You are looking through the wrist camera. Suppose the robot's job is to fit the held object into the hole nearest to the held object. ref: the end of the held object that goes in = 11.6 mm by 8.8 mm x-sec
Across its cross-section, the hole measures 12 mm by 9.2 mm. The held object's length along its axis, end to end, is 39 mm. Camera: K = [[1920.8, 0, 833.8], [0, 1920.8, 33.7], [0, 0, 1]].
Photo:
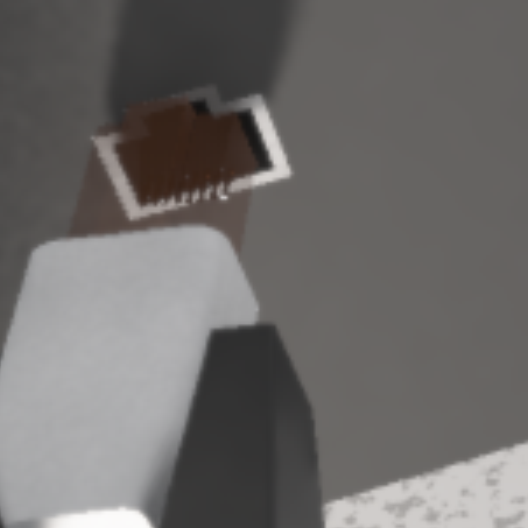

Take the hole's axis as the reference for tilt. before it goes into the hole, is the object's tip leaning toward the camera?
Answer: yes
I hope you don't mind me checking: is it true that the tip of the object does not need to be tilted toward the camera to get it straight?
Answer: Yes
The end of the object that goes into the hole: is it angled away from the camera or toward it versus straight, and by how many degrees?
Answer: Toward the camera, 11°
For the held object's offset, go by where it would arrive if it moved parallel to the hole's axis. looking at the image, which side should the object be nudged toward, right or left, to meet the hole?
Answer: right
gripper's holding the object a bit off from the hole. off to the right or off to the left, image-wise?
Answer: to the left
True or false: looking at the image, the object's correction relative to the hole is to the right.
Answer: True
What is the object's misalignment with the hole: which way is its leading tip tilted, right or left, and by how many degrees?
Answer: Right, 10 degrees
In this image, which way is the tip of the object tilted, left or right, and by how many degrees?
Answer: Right, 10 degrees
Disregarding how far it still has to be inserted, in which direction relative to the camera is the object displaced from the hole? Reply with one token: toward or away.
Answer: toward
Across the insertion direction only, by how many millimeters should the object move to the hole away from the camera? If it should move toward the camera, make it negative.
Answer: +2.9 mm
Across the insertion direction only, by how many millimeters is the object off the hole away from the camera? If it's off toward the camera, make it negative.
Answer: -2.9 mm
